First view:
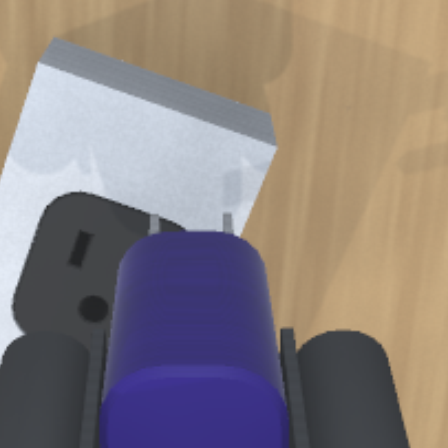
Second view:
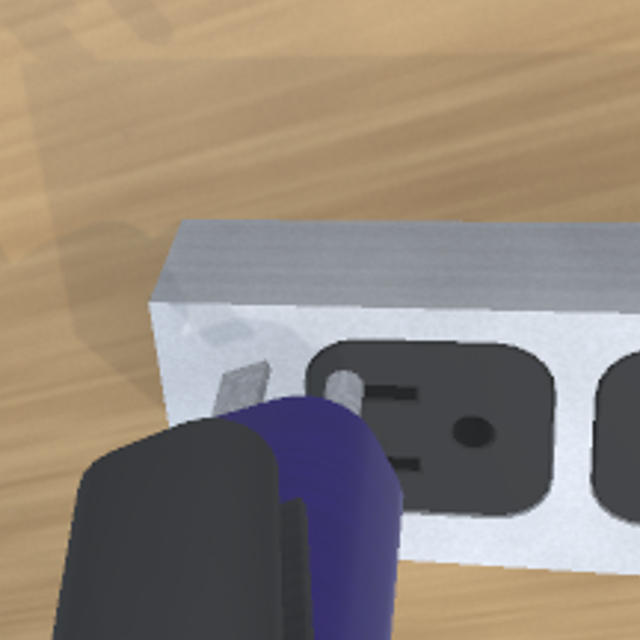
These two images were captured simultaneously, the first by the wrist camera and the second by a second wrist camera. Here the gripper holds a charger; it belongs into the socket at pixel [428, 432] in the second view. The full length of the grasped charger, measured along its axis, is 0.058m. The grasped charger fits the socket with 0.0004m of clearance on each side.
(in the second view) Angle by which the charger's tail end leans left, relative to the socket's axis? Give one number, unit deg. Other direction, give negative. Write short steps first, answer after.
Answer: Leading end at (303, 395)
10 mm back along its center line: (294, 444)
If it were straight, that would be at (292, 445)
The difference has a component of 2.2 px right
At about 8.07 px/mm, that's 2.2 / 8.07 = 0.3 mm
Its tail end leans asin(0.3 / 10) = 2° that way, so its leading end points left
Answer: -2
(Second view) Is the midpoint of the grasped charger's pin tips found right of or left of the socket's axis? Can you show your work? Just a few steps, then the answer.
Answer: Leading end at (303, 395), socket at (428, 432)
Gap along the axis ≈ 8.4 mm
Pushed straight in, it lands at (312, 356)
Its miss has a component of 127.3 px left
Scale that way ≈ 7.44 px/mm
Offset = 127.3 / 7.44 = 17.1 mm
Answer: Left
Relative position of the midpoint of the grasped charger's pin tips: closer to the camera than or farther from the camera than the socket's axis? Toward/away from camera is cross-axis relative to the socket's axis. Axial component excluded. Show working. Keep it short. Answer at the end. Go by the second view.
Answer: The second view: leading end at (303, 395), socket at (428, 432)
The first view: leading end at (191, 254), socket at (103, 284)
Let g be the gap along the axis, d the offset away from the second view's camera, and s the offset to the right in the second view
s ≈ -17.1 mm
In the second view it looks -2.6 mm out along the axis: 0.65 g + 0.76 d + 0.05 s = -2.6
In the first view it looks 14.3 mm across the axis (right is positive): -0.95 d - 0.31 s = 14.3
Solving: g = 8.4 mm, d = -9.5 mm
Answer: Closer
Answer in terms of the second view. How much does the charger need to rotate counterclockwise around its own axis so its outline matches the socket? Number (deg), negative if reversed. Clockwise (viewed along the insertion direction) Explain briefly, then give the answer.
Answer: Across its leading end, its midline runs from (247, 412) to (361, 378)
Matched to the socket, that would run from (241, 394) to (367, 396)
So it's rolled about 21° counterclockwise
Answer: -21
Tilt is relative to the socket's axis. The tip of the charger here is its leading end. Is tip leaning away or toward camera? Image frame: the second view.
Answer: away
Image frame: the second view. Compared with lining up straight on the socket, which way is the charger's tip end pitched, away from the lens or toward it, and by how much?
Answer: Away from the lens, 2°
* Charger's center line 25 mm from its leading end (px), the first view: (192, 325)
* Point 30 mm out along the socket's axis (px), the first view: (87, 363)
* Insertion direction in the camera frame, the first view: [0.06, -0.33, 0.94]
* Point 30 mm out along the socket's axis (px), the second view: (409, 591)
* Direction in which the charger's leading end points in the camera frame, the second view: [0.18, -0.56, 0.81]
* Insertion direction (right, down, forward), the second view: [0.21, -0.59, 0.78]
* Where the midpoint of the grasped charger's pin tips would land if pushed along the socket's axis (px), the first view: (192, 236)
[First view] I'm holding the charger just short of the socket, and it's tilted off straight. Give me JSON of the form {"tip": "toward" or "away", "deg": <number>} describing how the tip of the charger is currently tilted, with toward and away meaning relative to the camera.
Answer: {"tip": "toward", "deg": 2}
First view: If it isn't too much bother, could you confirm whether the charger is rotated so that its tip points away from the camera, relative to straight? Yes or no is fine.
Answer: No
